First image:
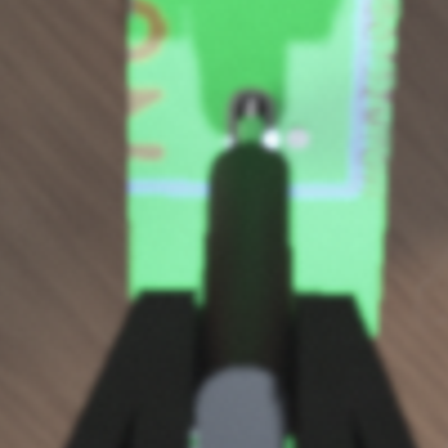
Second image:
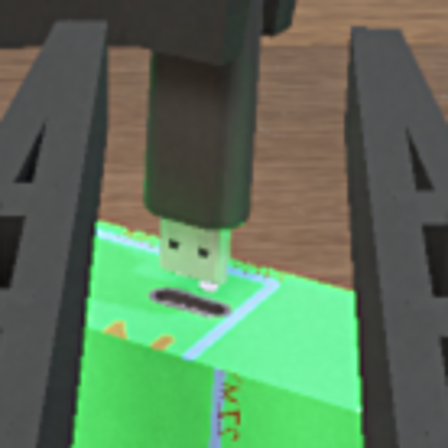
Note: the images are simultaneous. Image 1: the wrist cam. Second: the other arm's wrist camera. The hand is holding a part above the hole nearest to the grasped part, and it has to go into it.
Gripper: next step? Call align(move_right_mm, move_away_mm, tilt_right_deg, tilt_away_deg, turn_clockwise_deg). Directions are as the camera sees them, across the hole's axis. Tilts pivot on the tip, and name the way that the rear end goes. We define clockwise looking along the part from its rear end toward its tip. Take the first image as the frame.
align(0.0, -0.1, 0, 0, 0)
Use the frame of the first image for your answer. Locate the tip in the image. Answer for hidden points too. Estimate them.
(250, 156)
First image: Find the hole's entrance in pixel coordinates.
(250, 135)
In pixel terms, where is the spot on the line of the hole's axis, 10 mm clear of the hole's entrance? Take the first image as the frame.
(249, 195)
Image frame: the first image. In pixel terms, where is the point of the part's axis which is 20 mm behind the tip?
(247, 288)
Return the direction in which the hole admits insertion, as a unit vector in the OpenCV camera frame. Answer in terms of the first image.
[-0.02, -0.45, 0.89]
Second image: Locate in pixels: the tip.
(192, 273)
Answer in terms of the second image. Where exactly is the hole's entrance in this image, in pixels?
(190, 303)
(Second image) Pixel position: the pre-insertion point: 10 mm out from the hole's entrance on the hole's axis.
(195, 216)
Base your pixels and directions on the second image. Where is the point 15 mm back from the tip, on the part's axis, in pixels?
(200, 142)
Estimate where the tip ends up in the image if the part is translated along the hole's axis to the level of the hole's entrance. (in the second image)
(190, 303)
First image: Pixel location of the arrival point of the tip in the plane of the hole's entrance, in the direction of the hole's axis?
(251, 136)
